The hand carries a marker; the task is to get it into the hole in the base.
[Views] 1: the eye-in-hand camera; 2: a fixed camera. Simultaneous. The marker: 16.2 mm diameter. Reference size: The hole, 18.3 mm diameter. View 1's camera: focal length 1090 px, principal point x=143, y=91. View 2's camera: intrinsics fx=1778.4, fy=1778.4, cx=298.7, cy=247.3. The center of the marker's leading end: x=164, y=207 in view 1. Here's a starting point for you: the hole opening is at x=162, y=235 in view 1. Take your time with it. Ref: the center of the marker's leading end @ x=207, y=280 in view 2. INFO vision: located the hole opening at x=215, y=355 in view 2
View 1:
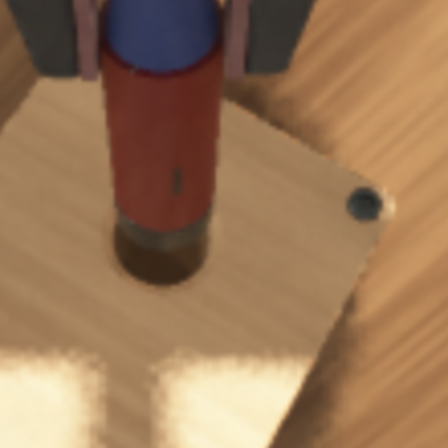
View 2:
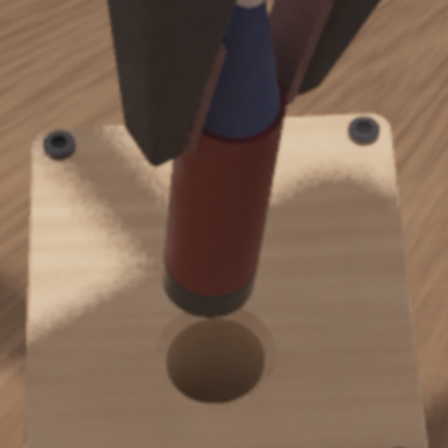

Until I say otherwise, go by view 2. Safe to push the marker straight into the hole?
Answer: No. Tilt the marker's back end 6° left and 3° to the far side, pivoting on its leading end. Move the marker 2 mm to the near side. Then slide it straight in.
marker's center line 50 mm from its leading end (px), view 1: x=161, y=35
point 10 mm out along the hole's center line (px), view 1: x=165, y=217
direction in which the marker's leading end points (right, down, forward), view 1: [0.02, 0.52, 0.85]
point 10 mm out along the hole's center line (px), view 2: x=213, y=325
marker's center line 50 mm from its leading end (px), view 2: x=231, y=109
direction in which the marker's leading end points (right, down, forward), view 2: [-0.11, 0.53, 0.84]
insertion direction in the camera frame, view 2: [0.00, 0.57, 0.82]
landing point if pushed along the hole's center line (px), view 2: x=212, y=344
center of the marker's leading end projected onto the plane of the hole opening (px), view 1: x=157, y=246

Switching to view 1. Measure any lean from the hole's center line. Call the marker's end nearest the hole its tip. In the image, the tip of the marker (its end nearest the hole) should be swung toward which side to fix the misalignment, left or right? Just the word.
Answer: left

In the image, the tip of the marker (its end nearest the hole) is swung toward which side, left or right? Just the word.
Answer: right
